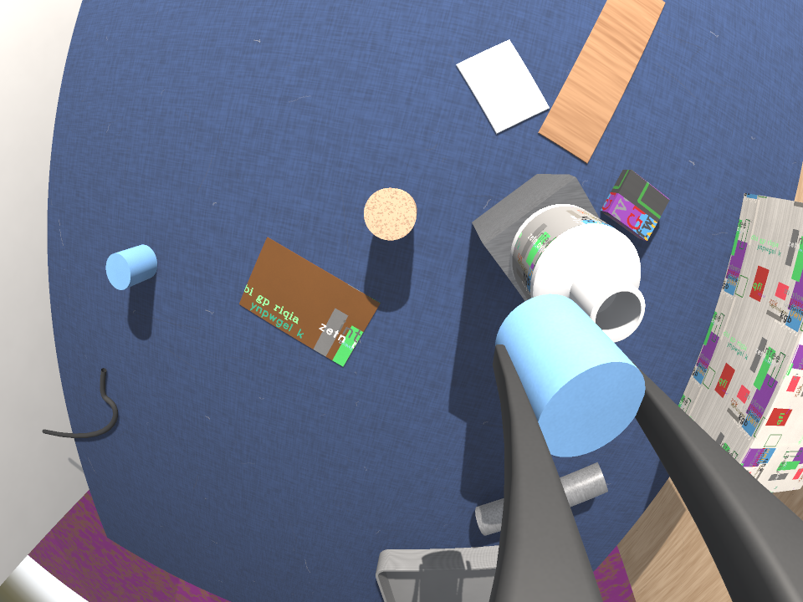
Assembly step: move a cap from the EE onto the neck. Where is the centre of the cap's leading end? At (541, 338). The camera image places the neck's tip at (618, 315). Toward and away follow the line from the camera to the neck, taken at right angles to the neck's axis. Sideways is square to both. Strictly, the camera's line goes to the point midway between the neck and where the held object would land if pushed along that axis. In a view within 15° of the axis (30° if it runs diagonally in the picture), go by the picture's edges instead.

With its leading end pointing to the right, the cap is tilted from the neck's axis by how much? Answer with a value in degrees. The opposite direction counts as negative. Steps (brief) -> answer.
Leading end at (541, 338)
30 mm back along its center line: (590, 408)
If it were straight, that would be at (580, 410)
The difference has a component of 8.3 px to the right
At about 4.54 px/mm, that's 8.3 / 4.54 = 1.8 mm
Its rear end leans asin(1.8 / 30) = 3° that way, so its leading end points to the left
=> -3

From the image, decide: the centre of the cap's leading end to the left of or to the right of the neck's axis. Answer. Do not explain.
left

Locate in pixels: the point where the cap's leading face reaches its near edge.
(514, 308)

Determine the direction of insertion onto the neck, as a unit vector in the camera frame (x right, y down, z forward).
[-0.01, -0.45, 0.89]

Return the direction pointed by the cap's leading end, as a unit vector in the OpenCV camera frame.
[-0.09, -0.44, 0.89]

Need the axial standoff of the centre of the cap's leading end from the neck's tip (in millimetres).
11.4 mm

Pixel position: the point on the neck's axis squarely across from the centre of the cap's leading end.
(635, 333)

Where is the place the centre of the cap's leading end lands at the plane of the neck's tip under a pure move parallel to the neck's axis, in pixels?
(529, 318)
